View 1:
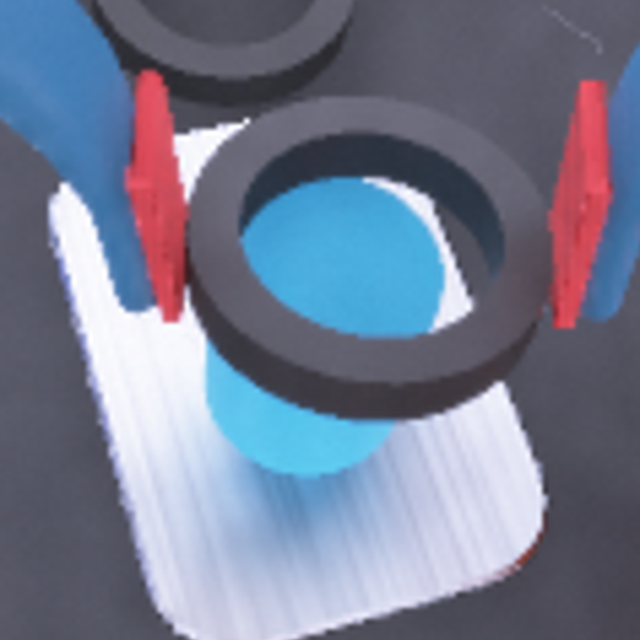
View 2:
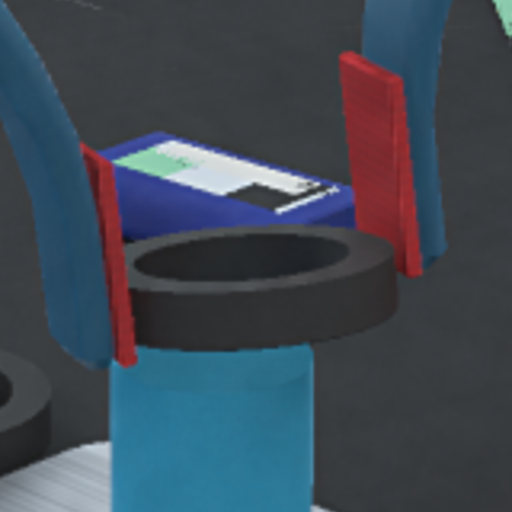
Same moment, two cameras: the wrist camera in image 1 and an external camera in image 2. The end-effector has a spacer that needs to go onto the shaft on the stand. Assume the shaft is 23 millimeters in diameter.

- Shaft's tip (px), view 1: [329, 269]
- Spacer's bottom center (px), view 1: [364, 273]
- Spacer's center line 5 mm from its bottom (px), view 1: [371, 240]
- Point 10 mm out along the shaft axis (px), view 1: [341, 218]
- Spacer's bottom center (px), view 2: [246, 314]
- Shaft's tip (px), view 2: [211, 354]
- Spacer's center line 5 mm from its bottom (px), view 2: [242, 271]
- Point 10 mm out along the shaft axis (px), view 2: [211, 270]
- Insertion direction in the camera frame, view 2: [0.02, 0.97, 0.23]
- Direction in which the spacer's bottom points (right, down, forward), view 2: [0.09, 0.99, 0.08]
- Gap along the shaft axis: 5.3 mm
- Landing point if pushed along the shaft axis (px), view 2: [245, 359]
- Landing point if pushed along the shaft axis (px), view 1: [357, 299]
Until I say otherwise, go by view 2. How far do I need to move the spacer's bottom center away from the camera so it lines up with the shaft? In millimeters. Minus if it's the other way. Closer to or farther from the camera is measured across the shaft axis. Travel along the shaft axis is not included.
+1.4
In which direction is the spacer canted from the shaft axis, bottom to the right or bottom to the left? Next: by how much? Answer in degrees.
5 degrees right
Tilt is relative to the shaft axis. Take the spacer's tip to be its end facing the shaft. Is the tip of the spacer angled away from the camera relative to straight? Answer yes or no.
no
